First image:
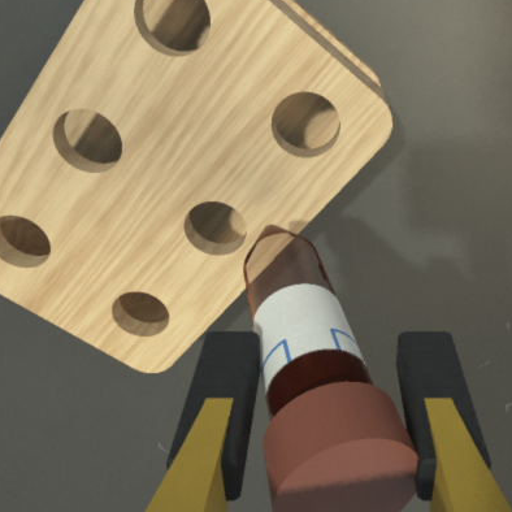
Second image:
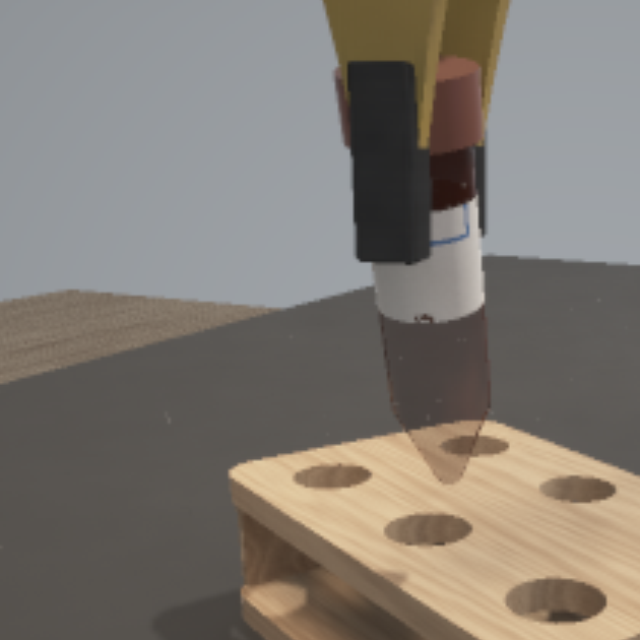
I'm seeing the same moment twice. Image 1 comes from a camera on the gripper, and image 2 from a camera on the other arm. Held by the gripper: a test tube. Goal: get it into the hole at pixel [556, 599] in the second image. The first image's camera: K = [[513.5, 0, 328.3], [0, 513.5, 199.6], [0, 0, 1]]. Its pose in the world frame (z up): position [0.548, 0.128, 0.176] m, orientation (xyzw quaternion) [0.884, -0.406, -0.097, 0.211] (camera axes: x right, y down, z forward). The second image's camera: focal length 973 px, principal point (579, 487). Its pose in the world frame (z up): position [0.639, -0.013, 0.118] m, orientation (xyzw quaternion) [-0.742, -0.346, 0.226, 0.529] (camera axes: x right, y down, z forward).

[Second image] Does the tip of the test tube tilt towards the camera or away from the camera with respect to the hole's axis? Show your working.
If it were straight, the test tube would be seen about 71° from end-on
It's seen about 57° from end-on
Its rear end leans 71 - 57 = 14° towards the camera, so its tip points away from the camera
So: Away
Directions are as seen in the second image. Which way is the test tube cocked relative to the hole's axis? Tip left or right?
Right
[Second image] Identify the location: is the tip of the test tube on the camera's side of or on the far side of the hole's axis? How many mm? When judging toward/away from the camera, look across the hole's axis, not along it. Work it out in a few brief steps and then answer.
The second image: tip at (449, 478), hole at (556, 599)
The first image: tip at (271, 231), hole at (305, 125)
Let g be the gap along the axis, d the offset away from the second image's camera, and s the offset to the right in the second image
s ≈ -21.5 mm
In the second image it looks 24.2 mm out along the axis: 0.9 g + 0.44 d + 0.03 s = 24.2
In the first image it looks -5.9 mm across the axis (right is positive): -0.94 d - 0.35 s = -5.9
Solving: g = 20.6 mm, d = 14.3 mm
So: Far side, 14.3 mm
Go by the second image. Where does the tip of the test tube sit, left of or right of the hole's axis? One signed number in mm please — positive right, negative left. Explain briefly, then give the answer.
Tip at (449, 478), hole at (556, 599)
Gap along the axis ≈ 20.6 mm
Pushed straight in, it lands at (451, 570)
Its miss has a component of 105.1 px left
Scale that way ≈ 4.88 px/mm
Offset = 105.1 / 4.88 = 21.5 mm
So: -21.5
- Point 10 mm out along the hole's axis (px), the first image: (304, 137)
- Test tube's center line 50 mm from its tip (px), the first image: (309, 358)
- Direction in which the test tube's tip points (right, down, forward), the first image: [-0.25, -0.44, 0.86]
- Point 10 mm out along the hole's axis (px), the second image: (557, 553)
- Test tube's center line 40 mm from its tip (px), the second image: (430, 293)
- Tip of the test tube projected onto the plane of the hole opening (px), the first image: (277, 198)
